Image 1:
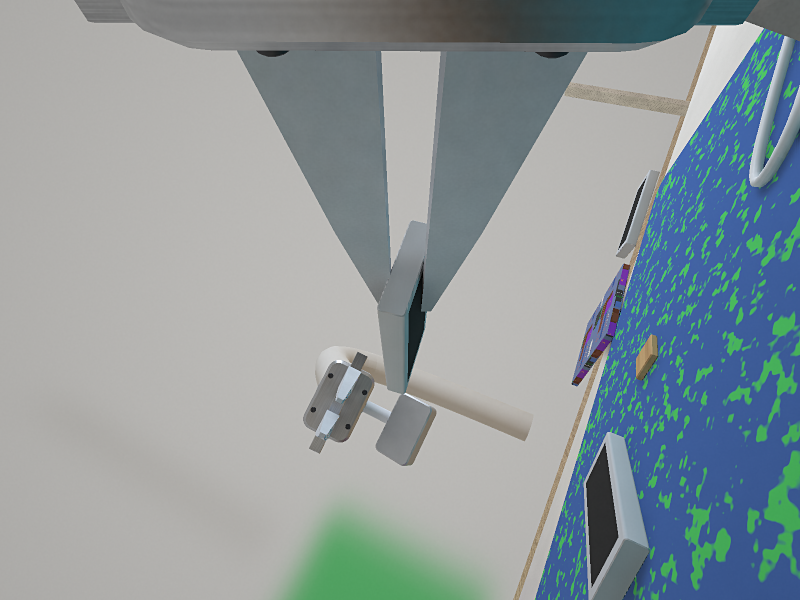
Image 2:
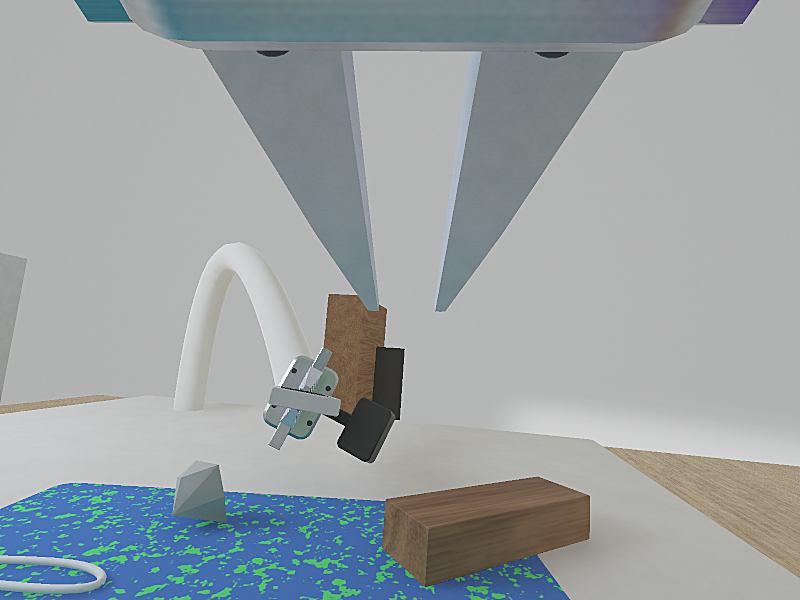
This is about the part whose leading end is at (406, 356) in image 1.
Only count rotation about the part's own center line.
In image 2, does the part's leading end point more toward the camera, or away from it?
toward
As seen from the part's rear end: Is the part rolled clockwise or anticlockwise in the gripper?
clockwise
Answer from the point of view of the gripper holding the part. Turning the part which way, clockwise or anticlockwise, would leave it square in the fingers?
anticlockwise
